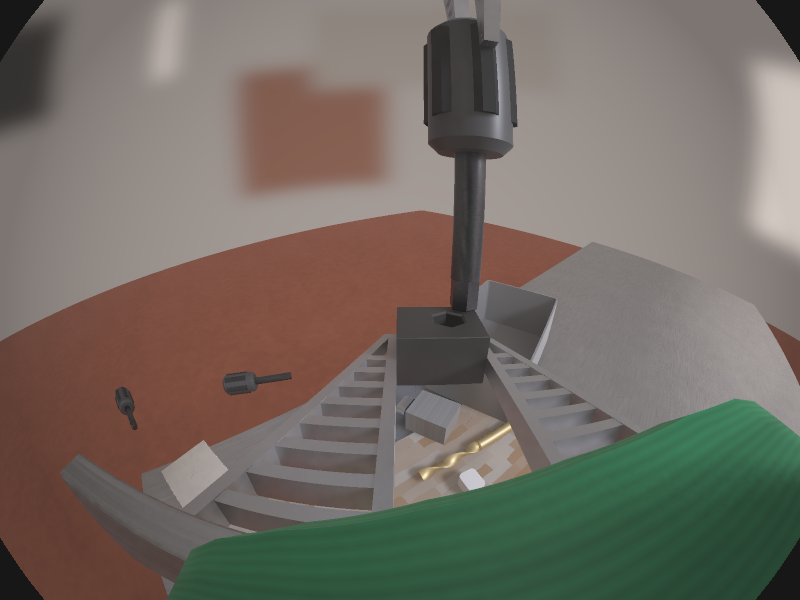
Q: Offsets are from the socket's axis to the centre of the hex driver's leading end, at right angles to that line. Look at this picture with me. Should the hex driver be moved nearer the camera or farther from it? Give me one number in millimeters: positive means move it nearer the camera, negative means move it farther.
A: +8.7 mm
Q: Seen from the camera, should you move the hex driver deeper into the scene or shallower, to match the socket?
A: Shallower
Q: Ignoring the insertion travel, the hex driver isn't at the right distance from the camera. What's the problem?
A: It's too far from the camera.
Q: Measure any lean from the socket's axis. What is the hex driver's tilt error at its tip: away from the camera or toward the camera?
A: The tip is off by 2° toward the camera.
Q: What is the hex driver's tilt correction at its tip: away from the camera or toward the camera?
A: The tip needs 2° away from the camera.
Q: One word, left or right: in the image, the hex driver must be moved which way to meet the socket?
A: left
